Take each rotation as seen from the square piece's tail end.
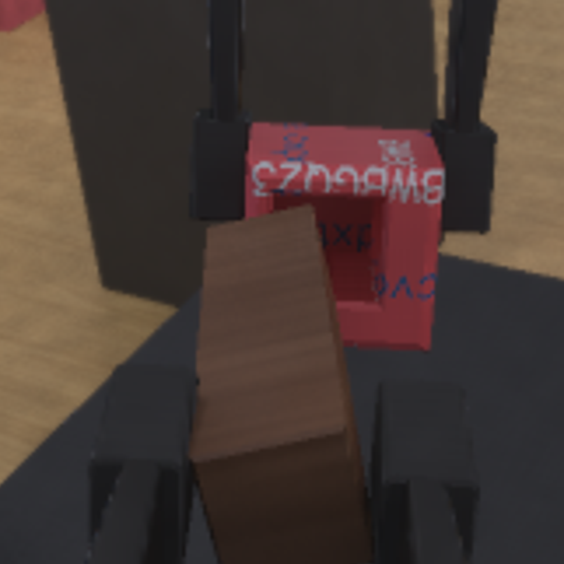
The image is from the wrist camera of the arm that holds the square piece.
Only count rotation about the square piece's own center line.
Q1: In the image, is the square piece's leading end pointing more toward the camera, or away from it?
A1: away
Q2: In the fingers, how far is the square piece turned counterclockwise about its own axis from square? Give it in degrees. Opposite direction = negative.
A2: 16
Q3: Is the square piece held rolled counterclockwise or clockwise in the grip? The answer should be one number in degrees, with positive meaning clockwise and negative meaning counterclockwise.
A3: -16
